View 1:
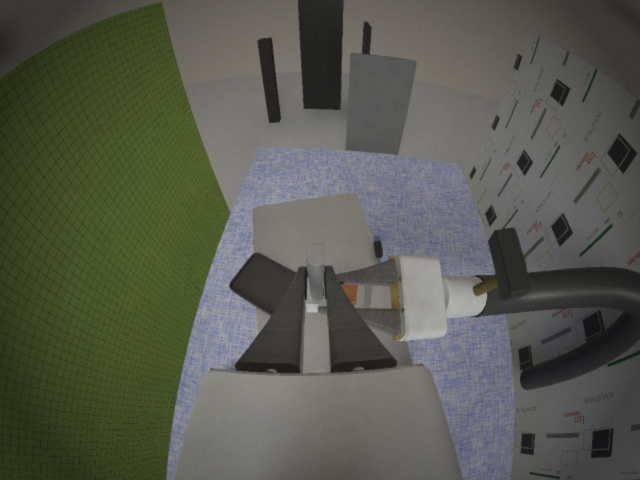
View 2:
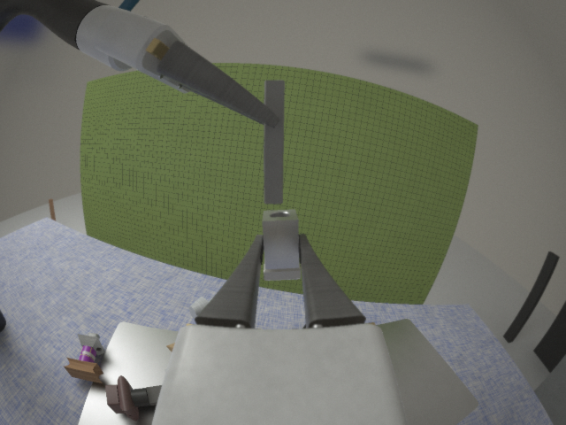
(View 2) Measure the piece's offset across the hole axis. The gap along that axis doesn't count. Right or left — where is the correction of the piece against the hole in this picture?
Right
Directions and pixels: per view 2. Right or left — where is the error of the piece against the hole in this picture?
Left
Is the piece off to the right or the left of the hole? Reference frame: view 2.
It's off to the left.
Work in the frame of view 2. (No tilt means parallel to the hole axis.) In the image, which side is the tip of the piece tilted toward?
Left
